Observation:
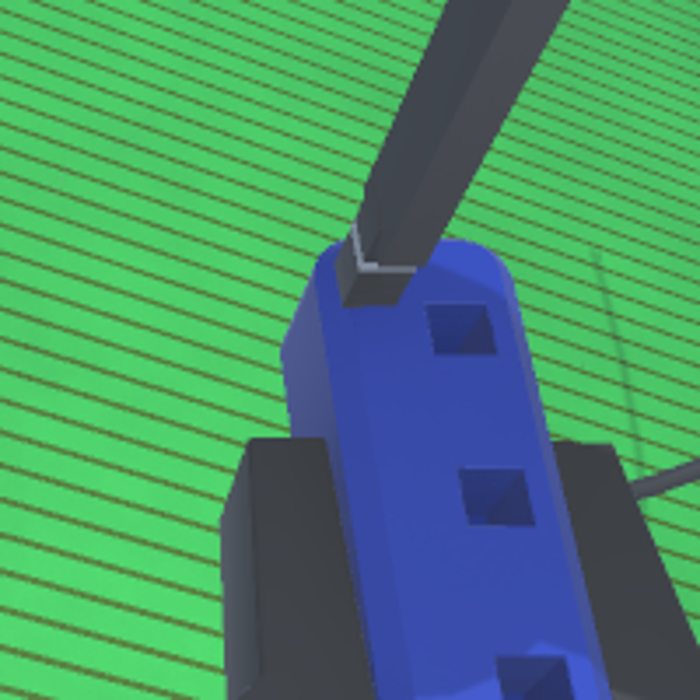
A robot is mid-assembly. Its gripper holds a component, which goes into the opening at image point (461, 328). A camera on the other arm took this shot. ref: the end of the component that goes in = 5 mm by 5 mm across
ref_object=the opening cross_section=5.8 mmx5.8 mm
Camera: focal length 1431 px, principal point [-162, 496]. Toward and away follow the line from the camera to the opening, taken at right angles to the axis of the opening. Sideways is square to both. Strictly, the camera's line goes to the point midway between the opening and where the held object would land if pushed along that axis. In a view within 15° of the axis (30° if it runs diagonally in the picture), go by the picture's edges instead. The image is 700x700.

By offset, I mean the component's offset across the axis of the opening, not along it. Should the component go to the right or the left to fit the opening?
It should go to the right.
